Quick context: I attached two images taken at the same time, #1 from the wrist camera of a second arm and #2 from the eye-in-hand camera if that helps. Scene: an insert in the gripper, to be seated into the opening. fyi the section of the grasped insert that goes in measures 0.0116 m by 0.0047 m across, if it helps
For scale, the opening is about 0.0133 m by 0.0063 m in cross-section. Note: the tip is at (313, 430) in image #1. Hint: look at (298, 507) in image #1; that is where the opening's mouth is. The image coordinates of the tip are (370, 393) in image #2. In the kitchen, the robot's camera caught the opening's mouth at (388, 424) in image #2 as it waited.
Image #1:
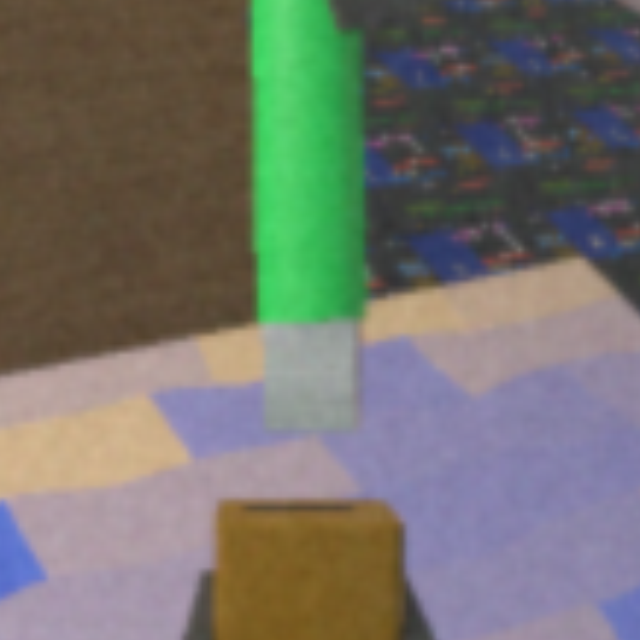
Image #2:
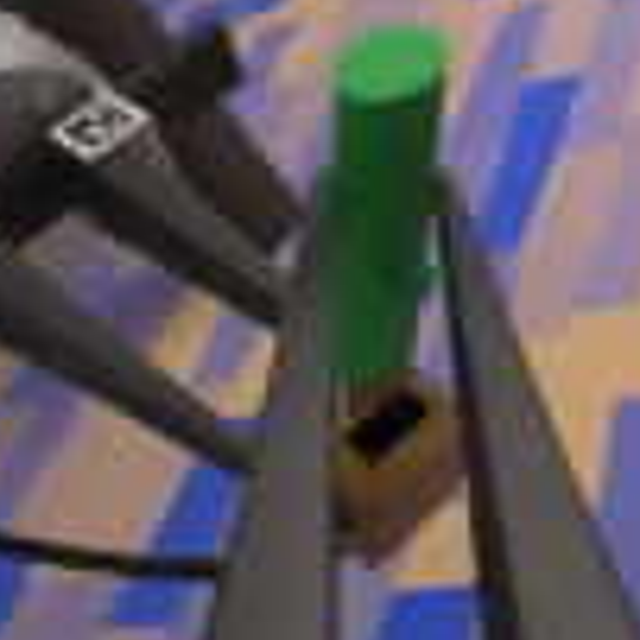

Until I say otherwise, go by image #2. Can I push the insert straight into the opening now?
Not yet. Turn the insert 14° counterclockwise, as seen from its back end. Move the insert 3.0 mm right. Then slide it straight in.
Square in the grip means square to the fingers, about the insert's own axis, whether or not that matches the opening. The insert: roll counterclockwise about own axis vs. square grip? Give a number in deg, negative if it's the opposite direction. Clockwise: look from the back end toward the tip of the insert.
+31
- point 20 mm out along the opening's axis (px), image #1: (298, 350)
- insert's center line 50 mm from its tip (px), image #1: (306, 35)
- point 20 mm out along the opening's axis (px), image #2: (392, 365)
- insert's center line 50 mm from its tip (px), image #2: (382, 207)
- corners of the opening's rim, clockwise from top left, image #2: (342, 439), (403, 384), (433, 410), (372, 465)
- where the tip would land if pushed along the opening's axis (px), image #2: (368, 422)
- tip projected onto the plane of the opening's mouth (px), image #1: (313, 510)
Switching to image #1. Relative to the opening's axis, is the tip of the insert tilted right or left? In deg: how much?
right, 1°
